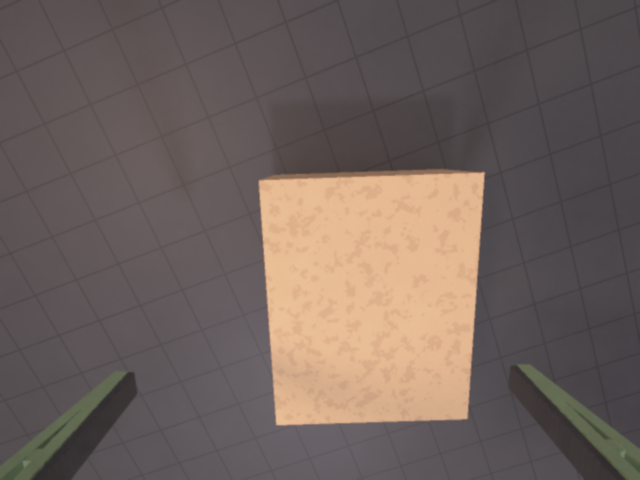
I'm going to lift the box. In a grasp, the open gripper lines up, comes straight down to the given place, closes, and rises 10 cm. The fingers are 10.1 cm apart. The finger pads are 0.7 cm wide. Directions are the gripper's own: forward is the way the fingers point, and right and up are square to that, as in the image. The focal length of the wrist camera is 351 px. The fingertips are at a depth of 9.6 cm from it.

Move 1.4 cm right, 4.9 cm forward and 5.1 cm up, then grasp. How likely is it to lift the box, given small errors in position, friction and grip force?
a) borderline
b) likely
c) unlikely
a

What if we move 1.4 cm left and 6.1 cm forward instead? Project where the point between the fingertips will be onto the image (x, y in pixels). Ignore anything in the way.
(289, 295)
